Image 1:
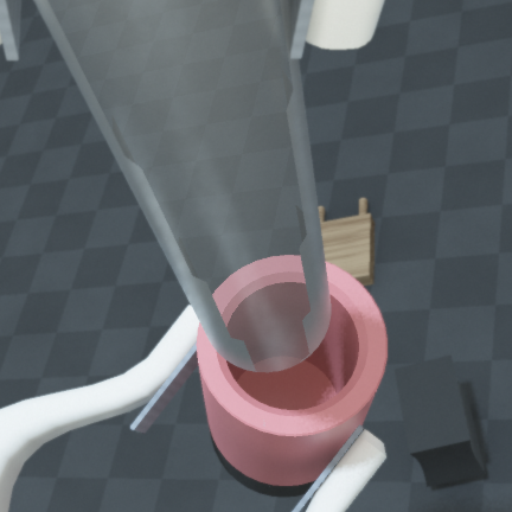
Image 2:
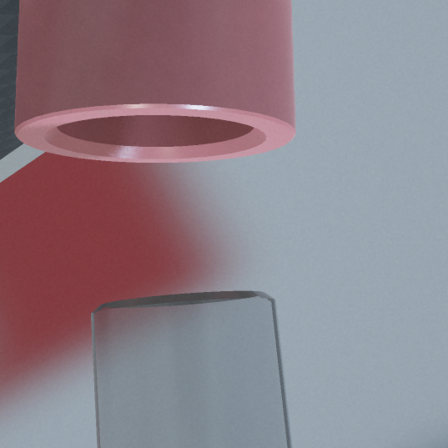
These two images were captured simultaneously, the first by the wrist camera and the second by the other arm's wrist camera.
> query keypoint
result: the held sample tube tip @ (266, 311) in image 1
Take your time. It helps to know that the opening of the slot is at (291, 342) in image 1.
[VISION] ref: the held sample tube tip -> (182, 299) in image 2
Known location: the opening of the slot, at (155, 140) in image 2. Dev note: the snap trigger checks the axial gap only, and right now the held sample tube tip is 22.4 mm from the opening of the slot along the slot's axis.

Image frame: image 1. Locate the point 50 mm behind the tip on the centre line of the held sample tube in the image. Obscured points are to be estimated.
(233, 206)

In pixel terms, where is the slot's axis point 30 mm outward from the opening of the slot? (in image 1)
(296, 293)

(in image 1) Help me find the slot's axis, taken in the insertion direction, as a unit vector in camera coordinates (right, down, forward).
[0.09, 0.34, 0.94]

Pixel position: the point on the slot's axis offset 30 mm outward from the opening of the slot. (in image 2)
(154, 356)

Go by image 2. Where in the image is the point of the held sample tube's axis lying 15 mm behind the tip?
(192, 419)

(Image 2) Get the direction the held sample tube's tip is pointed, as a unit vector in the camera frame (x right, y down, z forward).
[-0.07, -0.96, 0.27]

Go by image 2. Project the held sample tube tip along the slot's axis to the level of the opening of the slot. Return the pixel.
(181, 134)

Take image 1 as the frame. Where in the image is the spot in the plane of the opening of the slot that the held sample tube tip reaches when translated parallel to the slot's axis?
(265, 346)

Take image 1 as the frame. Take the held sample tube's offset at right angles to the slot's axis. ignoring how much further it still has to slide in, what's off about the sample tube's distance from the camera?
it's too close

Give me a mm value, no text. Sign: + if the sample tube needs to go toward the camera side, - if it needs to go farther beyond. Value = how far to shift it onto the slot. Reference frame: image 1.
-1.4

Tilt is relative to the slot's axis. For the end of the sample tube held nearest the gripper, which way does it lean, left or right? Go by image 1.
left

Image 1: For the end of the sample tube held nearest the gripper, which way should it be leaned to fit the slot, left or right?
right

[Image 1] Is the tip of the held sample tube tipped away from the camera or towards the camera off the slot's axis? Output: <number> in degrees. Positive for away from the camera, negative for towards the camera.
1

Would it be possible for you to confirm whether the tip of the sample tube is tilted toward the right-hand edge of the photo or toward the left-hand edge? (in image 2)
It is tilted toward the left-hand edge.

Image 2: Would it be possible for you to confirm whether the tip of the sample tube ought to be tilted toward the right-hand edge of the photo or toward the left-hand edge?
It ought to be tilted toward the right-hand edge.
